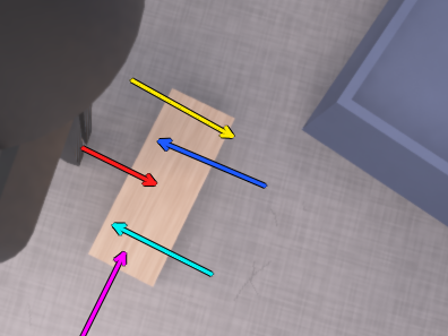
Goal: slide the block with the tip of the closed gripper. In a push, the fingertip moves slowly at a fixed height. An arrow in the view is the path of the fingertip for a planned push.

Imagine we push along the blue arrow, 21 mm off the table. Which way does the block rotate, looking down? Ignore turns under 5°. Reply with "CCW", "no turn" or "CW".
CCW

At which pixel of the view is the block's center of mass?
(161, 188)

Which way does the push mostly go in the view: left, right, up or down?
left

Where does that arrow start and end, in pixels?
From (264, 185) to (159, 141)
